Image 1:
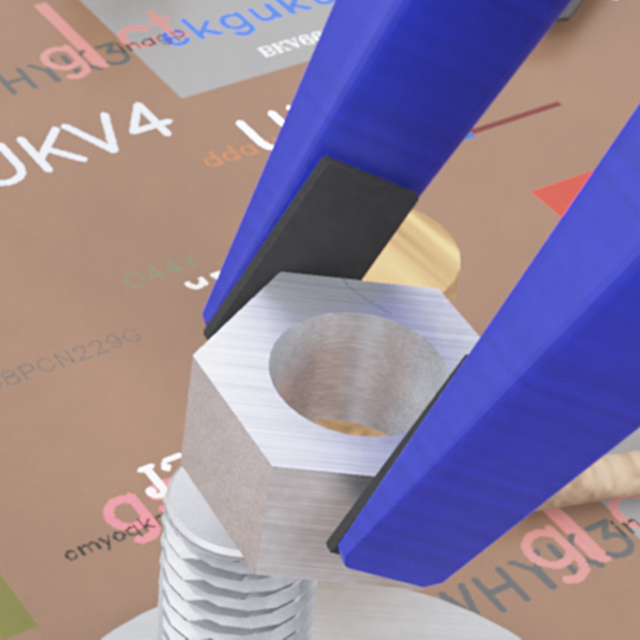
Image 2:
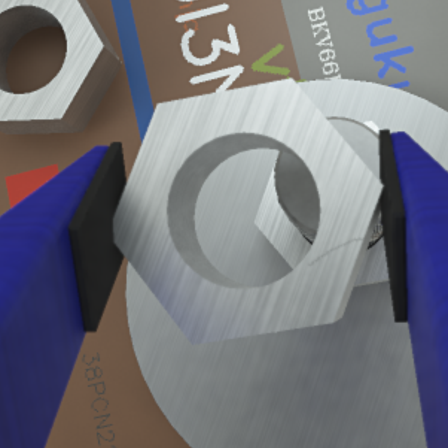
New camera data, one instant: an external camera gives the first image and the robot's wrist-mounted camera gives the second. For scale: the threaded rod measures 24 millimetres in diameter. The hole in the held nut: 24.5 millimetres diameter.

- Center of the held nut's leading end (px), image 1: (339, 481)
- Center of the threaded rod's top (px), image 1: (245, 497)
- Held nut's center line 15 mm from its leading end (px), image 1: (354, 402)
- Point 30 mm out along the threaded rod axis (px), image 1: (258, 338)
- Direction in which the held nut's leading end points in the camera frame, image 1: [-0.12, 0.76, 0.64]
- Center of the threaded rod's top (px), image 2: (334, 175)
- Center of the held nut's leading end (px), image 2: (261, 217)
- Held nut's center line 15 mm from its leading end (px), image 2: (248, 212)
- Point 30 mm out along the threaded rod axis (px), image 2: (327, 151)
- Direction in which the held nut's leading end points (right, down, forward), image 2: [0.15, 0.15, 0.98]
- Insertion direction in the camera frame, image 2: [0.12, 0.18, 0.98]
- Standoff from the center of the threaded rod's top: 12.4 mm
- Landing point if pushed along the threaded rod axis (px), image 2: (269, 223)
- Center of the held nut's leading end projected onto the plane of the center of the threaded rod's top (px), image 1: (332, 544)
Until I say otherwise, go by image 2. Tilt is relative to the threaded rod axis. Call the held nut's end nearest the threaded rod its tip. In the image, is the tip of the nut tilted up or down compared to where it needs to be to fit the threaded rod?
up
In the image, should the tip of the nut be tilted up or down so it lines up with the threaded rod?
down
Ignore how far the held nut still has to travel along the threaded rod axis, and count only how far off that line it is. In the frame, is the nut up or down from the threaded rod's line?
It's down from the line in the frame.
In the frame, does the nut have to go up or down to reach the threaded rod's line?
It has to go up in the frame.
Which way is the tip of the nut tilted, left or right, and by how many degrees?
Right, 2 degrees
